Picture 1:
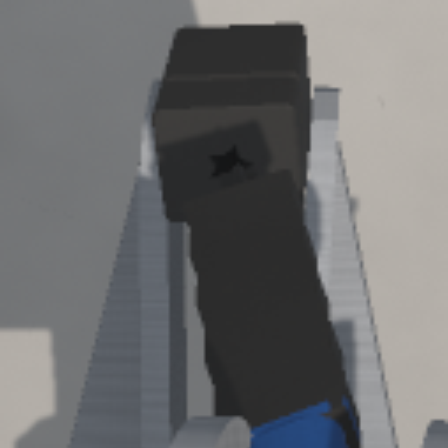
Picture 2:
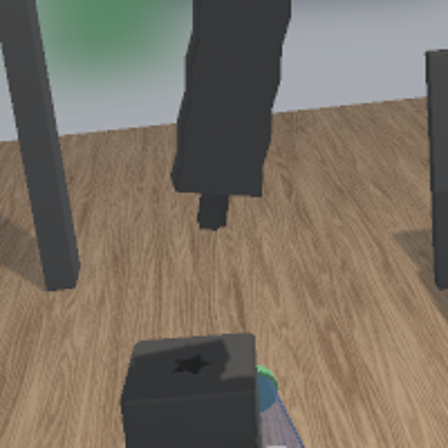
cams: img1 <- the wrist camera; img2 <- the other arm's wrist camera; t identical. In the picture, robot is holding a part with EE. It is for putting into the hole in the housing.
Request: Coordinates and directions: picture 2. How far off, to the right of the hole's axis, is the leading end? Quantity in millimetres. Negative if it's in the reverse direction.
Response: 4
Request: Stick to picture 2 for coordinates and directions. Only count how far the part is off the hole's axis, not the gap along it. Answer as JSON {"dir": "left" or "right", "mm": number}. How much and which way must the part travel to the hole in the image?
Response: {"dir": "left", "mm": 4}
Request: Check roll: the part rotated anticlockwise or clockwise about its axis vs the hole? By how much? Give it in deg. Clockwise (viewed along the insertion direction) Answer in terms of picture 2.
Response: Hard to tell from this view: probably between 6° anticlockwise and 36° anticlockwise. I'd look again from closer, or from another side.
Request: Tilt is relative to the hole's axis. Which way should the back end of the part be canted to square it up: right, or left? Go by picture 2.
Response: It should be canted left.
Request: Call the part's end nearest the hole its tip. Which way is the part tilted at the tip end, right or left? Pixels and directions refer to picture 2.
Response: Left
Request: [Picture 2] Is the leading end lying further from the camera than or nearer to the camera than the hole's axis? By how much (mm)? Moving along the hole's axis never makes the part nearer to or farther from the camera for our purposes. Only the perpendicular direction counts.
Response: further, 9 mm
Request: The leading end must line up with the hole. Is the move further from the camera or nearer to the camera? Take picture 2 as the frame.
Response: nearer
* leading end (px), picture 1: (237, 177)
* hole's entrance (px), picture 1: (229, 165)
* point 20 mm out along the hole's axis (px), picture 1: (212, 259)
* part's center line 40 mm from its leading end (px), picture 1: (285, 407)
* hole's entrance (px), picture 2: (191, 364)
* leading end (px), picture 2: (210, 226)
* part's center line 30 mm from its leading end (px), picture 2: (238, 26)
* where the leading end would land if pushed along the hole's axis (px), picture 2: (218, 330)
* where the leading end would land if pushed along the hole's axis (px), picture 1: (250, 101)
